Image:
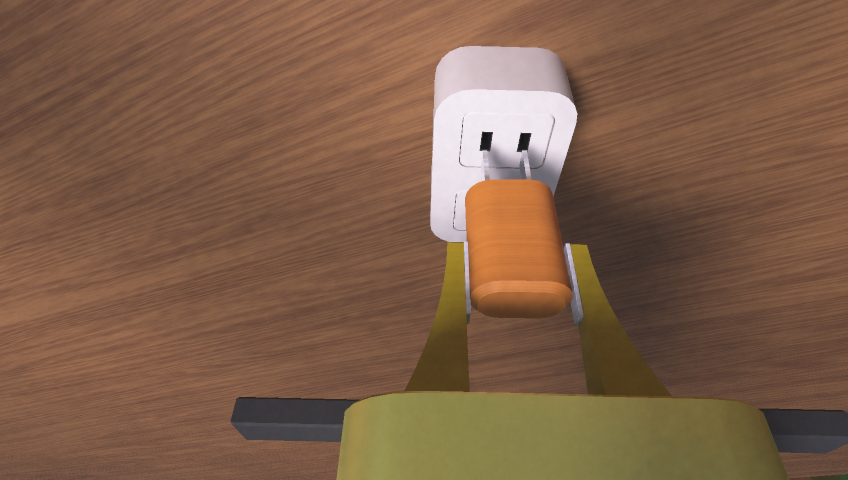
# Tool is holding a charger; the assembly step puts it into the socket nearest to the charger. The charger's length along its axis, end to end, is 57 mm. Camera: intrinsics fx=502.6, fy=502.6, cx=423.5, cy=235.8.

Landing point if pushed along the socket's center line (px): (501,142)
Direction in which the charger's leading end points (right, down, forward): [0.02, -0.77, 0.64]
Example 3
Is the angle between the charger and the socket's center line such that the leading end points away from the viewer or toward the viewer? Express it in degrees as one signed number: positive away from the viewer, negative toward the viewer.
1
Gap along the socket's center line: 7.5 mm
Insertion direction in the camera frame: [0.02, -0.78, 0.63]
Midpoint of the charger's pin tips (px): (503,157)
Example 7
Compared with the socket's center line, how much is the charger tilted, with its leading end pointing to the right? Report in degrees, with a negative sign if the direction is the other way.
0
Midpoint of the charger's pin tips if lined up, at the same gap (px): (506,157)
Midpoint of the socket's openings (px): (505,142)
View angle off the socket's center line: 41°
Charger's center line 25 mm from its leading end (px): (510,213)
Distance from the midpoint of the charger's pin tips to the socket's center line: 1.1 mm
